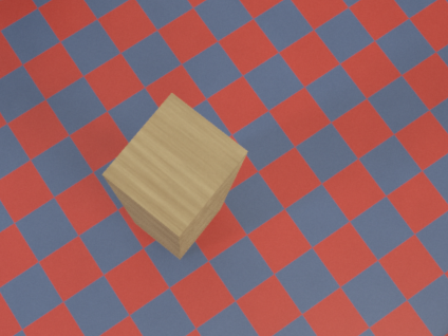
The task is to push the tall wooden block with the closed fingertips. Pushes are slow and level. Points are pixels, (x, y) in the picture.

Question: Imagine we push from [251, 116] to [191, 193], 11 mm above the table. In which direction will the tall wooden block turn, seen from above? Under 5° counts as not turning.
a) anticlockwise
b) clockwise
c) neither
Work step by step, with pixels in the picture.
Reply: In the picture, it goes mostly down.
The center of mass is at [176, 196]. Projected to the push's height, it's at [177, 212].
The push's line passes through the center of mass.
Pushing down, through the center of mass, slides it with almost no turn.
Answer: c
